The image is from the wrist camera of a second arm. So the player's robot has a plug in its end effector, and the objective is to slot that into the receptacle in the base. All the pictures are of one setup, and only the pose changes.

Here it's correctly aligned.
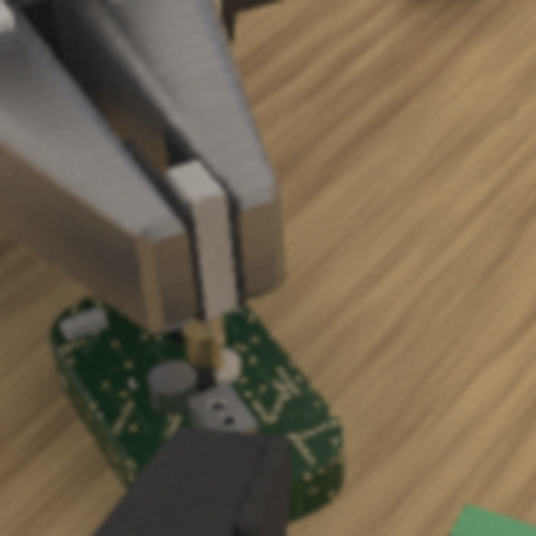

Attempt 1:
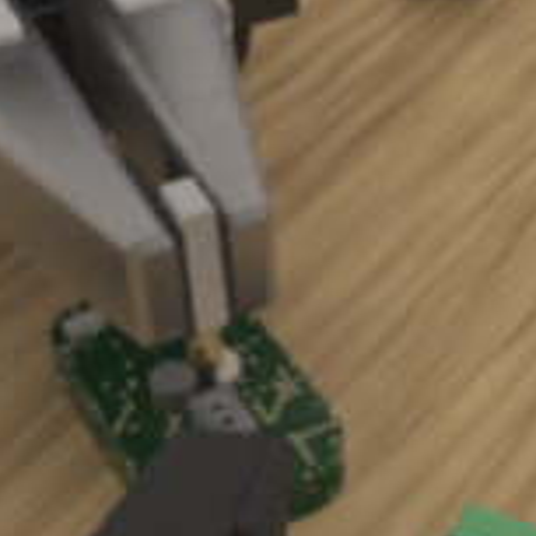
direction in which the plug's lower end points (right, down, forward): [0.01, 0.76, 0.65]

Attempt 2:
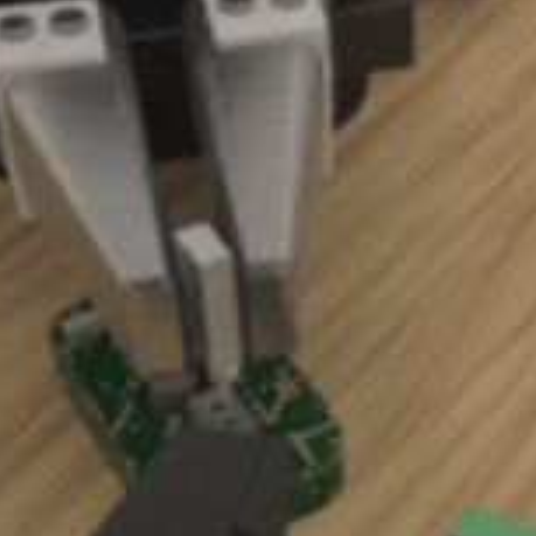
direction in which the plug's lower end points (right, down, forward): [-0.01, 0.75, 0.67]

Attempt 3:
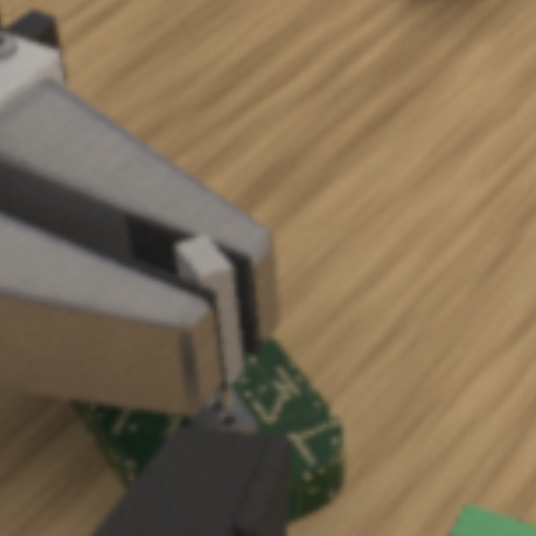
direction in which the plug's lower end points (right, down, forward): [0.00, 0.74, 0.67]

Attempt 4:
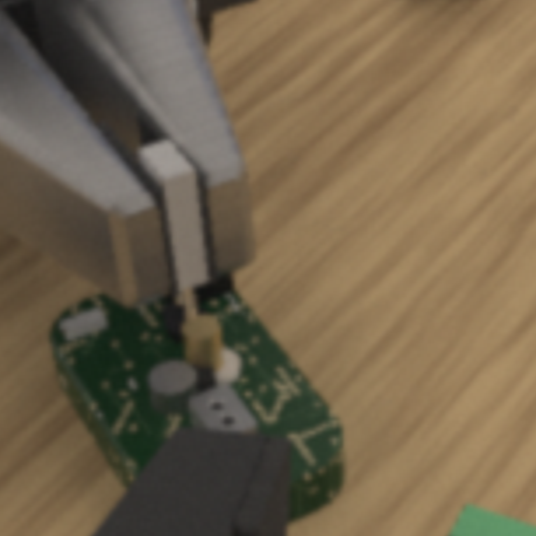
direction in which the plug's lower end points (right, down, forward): [-0.01, 0.75, 0.67]

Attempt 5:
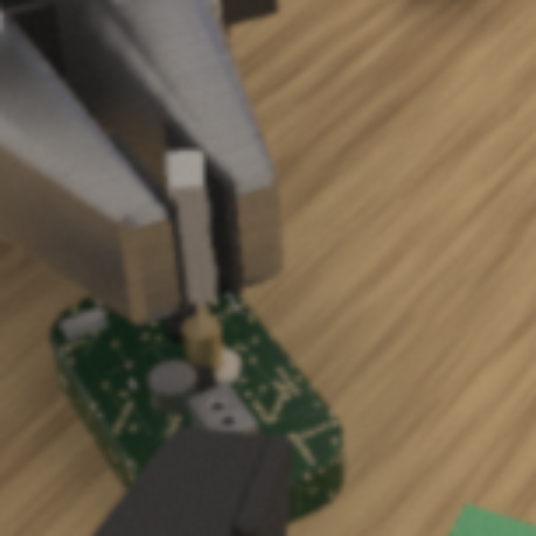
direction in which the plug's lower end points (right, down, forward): [-0.01, 0.75, 0.67]

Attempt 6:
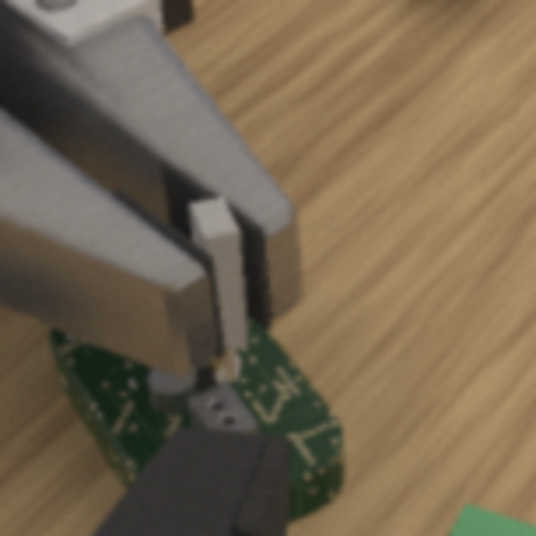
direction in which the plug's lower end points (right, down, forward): [-0.02, 0.77, 0.64]

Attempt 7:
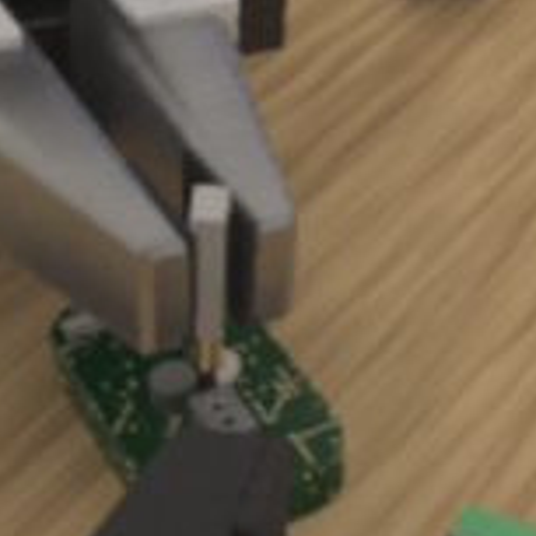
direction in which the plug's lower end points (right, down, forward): [-0.11, 0.78, 0.61]
